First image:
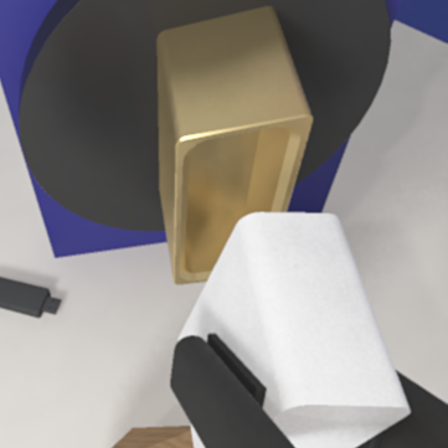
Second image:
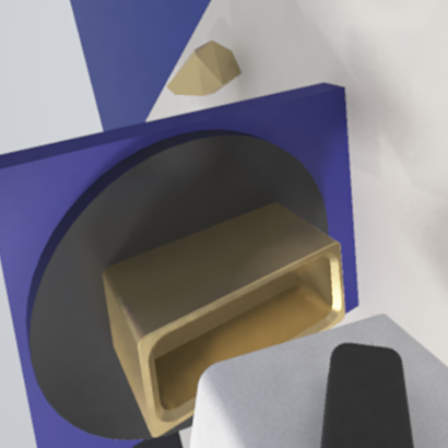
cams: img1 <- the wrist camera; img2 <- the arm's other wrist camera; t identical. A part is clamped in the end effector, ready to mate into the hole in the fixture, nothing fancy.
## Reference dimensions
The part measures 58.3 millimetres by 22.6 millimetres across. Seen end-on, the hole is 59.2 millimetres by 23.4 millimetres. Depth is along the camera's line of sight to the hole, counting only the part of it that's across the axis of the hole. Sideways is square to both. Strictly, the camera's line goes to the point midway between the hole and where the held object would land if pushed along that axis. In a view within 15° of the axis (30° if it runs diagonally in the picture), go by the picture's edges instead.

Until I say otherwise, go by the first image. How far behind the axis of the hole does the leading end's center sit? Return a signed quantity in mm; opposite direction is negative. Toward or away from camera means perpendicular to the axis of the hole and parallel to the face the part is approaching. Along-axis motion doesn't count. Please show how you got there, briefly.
The first image: leading end at x=245, y=290, hole at x=229, y=217
The second image: leading end at x=303, y=376, hole at x=258, y=328
Let g be the gap along the axis, d the offset away from the first image's camera, and s the offset to the right in the first image
s ≈ -0.1 mm
In the first image it looks 19.8 mm out along the axis: 0.79 g + 0.61 d = 19.8
In the second image it looks 0.3 mm across the axis (right is positive): 0.97 d + 0.26 s = 0.3
Solving: g = 24.8 mm, d = 0.3 mm
Final answer: 0.3
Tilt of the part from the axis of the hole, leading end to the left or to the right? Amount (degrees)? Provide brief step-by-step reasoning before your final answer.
Leading end at x=245, y=290
30 mm back along its center line: x=269, y=391
If it were straight, that would be at x=268, y=393
The difference has a component of 1.1 px to the right
At about 4.56 px/mm, that's 1.1 / 4.56 = 0.2 mm
Its rear end leans asin(0.2 / 30) = 0° that way
Final answer: 0 degrees
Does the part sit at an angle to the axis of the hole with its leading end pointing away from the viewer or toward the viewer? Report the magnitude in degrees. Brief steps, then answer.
If it were straight, the part would be seen about 60° from end-on
It's seen about 56° from end-on
Its rear end leans 60 - 56 = 4° toward the viewer, so its leading end points away from the viewer
Final answer: away, 4 degrees
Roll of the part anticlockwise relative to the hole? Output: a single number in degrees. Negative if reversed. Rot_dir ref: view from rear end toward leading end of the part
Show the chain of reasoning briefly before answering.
Across its leading end, its midline runs from x=203, y=289 to x=288, y=291
Matched to the hole, that would run from x=201, y=295 to x=291, y=285
So it's rolled about 14° clockwise
Final answer: -14
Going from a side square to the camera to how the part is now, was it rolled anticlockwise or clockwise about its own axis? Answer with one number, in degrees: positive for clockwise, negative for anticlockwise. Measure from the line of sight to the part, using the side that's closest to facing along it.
27
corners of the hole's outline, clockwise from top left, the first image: x=191, y=148, x=294, y=129, x=258, y=269, x=184, y=279
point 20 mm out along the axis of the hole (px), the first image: x=242, y=275
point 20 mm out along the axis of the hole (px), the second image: x=292, y=366
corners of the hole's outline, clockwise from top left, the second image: x=153, y=345, x=333, y=254, x=337, y=315, x=164, y=421
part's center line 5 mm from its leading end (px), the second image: x=312, y=388
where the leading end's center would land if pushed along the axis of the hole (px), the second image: x=259, y=327
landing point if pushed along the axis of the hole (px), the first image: x=229, y=218
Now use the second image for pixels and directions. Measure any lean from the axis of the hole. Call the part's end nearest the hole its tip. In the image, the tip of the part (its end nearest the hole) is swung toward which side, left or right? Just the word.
right
